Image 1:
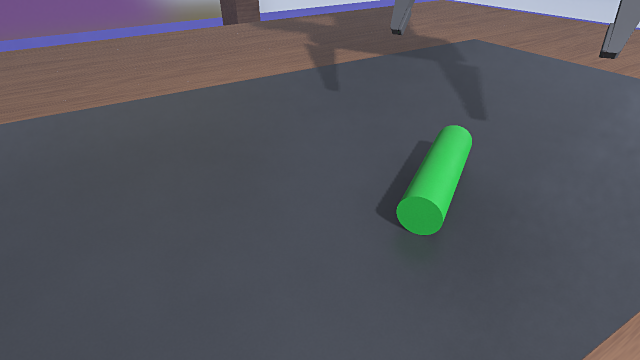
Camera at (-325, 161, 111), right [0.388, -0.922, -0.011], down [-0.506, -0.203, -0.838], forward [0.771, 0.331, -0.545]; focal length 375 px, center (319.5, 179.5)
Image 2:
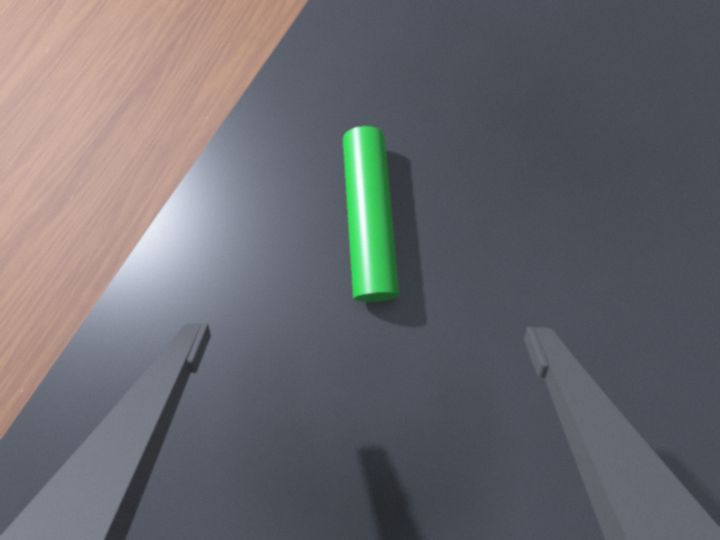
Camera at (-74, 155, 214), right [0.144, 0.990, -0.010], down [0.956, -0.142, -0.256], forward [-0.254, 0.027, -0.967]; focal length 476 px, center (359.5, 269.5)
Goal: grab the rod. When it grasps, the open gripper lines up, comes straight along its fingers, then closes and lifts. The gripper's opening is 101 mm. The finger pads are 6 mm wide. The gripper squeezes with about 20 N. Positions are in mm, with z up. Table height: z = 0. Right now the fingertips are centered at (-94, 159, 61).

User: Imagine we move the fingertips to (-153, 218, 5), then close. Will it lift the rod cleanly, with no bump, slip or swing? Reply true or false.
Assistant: false
